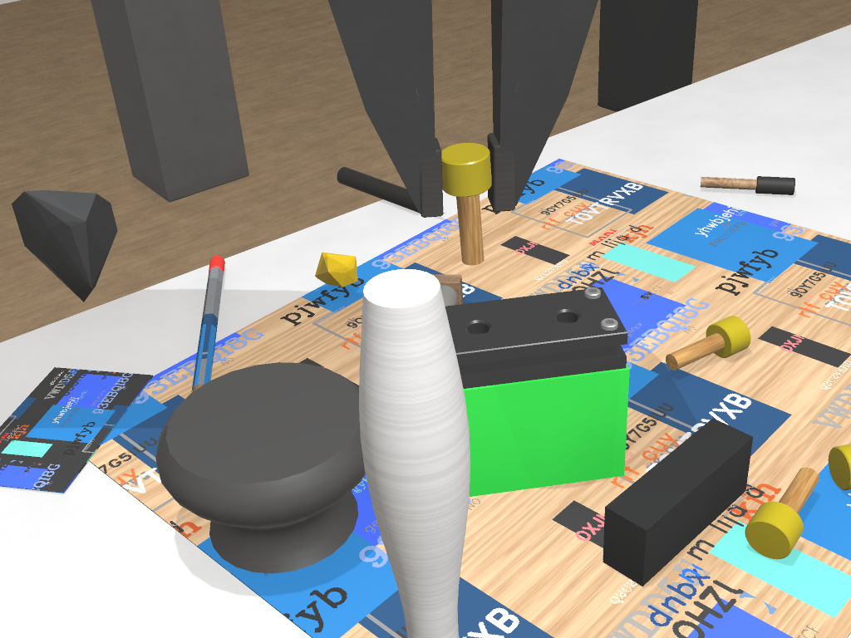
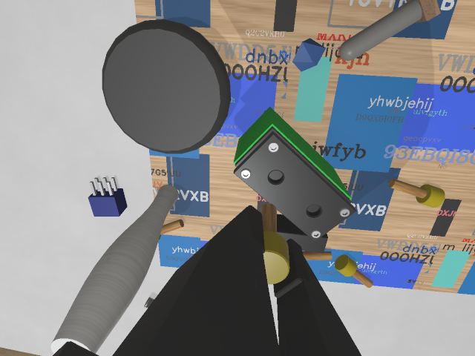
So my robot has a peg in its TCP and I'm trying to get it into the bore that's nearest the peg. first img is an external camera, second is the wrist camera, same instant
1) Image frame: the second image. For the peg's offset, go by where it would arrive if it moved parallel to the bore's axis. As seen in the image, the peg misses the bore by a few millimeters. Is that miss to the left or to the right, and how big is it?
To the left, 5 mm

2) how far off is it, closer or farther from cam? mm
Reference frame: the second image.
farther, 2 mm

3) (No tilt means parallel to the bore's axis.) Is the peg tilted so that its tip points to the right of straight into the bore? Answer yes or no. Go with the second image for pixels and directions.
yes

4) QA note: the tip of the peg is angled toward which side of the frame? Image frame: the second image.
Right
